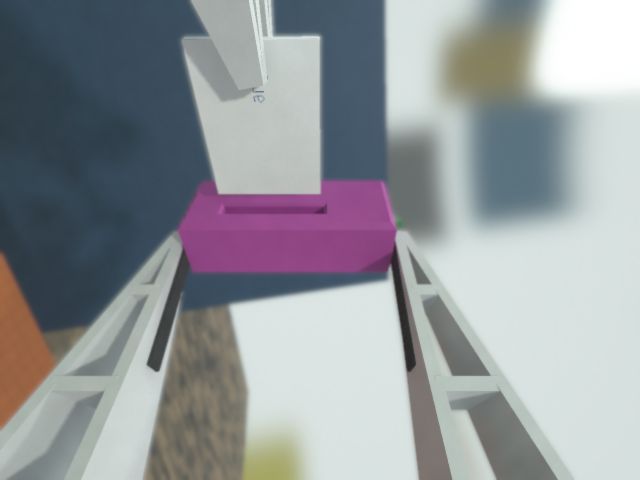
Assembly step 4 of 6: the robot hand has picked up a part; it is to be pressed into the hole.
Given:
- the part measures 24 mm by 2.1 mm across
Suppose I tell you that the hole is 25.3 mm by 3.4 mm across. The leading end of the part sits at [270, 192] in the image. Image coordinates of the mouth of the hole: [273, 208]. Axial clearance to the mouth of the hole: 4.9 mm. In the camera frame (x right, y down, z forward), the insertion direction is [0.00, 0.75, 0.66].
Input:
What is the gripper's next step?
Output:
It's lined up and straight, so slide it straight in.

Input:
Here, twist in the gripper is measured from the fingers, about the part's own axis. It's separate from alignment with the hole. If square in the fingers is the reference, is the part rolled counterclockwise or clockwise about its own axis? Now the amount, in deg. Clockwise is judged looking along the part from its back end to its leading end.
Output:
counterclockwise, 3°

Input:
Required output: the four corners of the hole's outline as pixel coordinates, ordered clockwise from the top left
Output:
[223, 204], [324, 204], [324, 212], [220, 212]

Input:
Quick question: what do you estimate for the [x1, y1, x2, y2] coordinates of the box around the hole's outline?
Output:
[220, 204, 324, 212]

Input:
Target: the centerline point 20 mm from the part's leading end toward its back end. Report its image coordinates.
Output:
[259, 107]

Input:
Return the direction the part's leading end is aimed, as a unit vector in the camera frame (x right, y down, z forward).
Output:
[0.00, 0.75, 0.66]

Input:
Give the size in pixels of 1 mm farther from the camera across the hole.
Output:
2.4

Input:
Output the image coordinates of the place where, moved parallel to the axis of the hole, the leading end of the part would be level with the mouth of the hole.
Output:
[272, 208]

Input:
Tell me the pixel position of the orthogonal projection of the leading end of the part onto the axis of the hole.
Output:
[271, 191]
